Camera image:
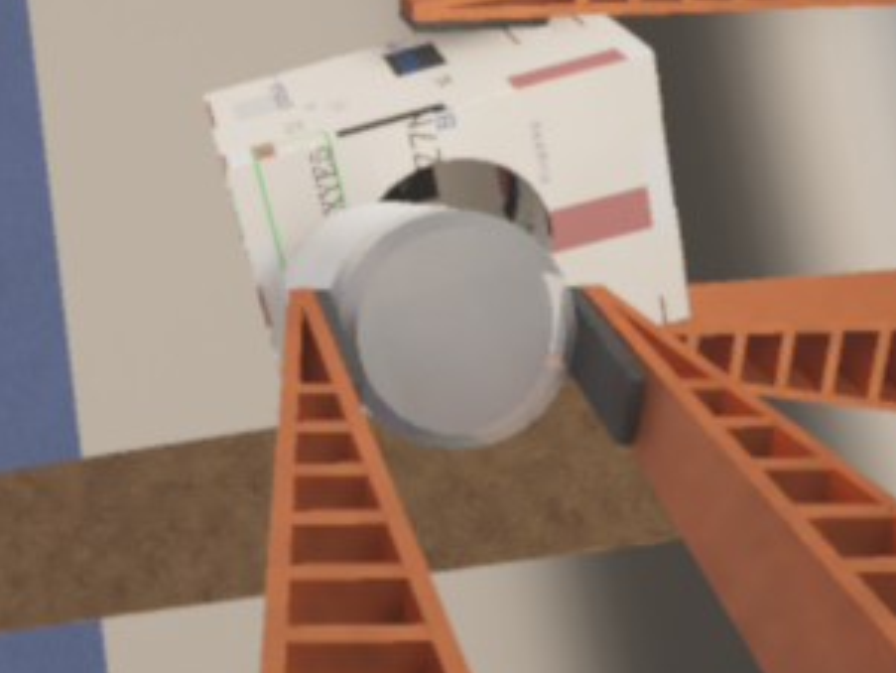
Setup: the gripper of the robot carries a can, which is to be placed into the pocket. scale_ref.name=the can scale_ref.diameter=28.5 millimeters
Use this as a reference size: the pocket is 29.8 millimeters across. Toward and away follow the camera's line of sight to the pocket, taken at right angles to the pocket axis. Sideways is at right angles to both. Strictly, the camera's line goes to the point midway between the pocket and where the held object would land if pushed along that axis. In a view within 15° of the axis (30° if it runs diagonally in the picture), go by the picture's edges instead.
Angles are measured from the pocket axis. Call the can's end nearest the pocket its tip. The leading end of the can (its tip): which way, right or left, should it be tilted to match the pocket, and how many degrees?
Right, 11°
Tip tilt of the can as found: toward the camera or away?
As found, the tip is tilted 19° away from the camera.
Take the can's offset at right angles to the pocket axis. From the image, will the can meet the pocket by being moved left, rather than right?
No
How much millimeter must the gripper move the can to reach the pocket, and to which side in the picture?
14 mm to the right
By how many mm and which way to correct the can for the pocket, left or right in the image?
14 mm right
